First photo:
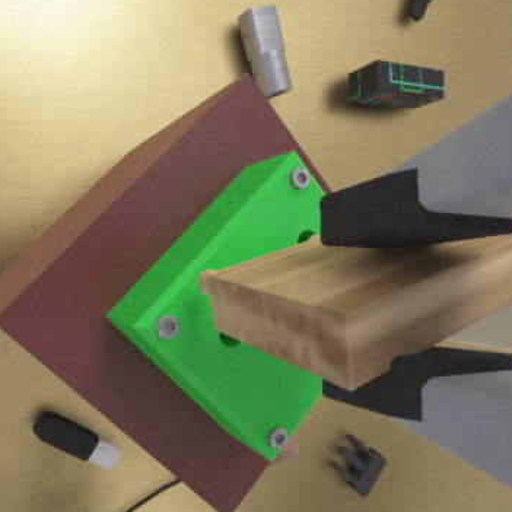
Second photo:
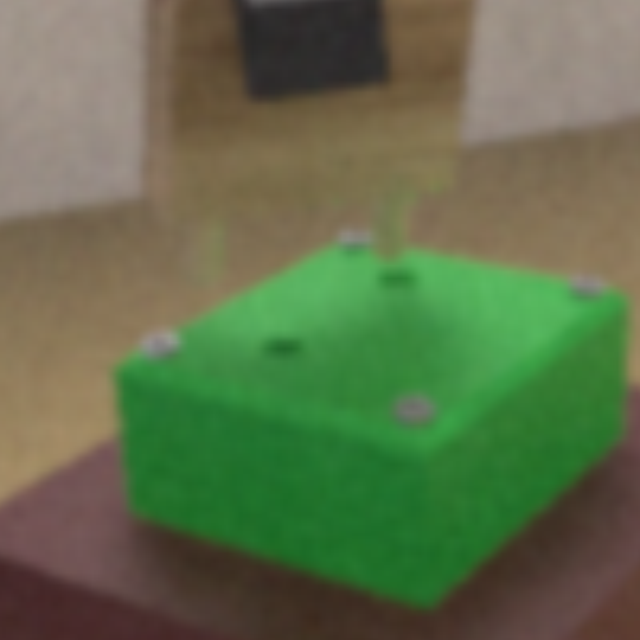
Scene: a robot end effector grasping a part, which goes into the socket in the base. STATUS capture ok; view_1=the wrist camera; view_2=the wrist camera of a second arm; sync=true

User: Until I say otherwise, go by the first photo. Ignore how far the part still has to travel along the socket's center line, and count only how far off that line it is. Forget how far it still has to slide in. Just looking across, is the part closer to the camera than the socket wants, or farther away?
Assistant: closer

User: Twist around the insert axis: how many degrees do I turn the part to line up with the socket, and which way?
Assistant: 30°, counterclockwise

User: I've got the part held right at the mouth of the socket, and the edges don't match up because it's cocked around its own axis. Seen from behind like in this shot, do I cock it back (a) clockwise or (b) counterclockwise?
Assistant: b

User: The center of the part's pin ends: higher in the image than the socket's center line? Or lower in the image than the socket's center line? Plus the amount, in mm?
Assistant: higher, 6 mm

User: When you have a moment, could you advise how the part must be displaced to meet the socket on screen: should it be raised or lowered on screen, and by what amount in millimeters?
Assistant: Lowered, 6 mm

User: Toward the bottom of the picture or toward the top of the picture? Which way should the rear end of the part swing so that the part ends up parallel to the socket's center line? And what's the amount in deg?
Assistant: up, 6 degrees

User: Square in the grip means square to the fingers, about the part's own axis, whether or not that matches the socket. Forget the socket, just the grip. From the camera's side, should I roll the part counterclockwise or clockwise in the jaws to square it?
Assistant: clockwise

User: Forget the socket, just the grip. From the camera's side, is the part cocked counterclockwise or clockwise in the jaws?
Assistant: counterclockwise

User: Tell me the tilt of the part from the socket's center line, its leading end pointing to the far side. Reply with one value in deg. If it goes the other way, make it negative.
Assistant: -6

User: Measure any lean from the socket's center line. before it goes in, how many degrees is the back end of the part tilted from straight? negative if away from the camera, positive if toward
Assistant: -6°
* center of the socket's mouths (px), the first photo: [271, 286]
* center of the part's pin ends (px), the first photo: [263, 262]
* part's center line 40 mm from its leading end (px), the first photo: [403, 290]
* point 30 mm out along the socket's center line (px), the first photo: [353, 294]
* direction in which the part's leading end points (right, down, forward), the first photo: [-0.52, -0.18, 0.84]
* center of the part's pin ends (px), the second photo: [296, 268]
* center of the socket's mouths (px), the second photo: [341, 310]
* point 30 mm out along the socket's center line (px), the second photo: [335, 121]
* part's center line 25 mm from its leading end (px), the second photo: [306, 116]
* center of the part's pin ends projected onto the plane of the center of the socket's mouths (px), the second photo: [297, 300]
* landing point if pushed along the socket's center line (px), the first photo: [251, 262]
